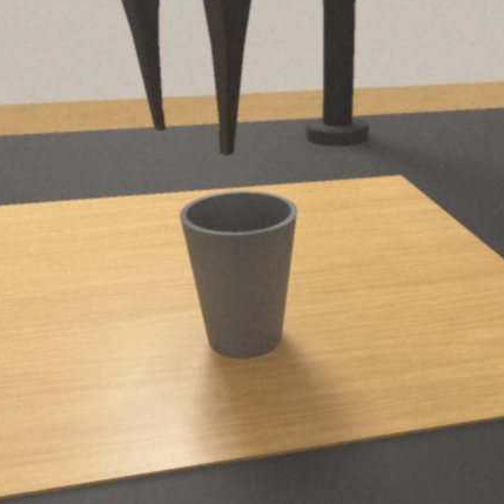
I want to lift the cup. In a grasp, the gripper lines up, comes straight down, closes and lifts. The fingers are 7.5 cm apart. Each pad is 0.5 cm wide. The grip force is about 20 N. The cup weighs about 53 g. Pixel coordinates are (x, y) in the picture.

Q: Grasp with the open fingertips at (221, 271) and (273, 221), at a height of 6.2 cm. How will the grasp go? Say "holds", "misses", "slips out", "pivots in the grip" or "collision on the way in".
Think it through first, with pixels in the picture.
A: Way in: a finger hits the cup at (221, 233).
Answer: collision on the way in
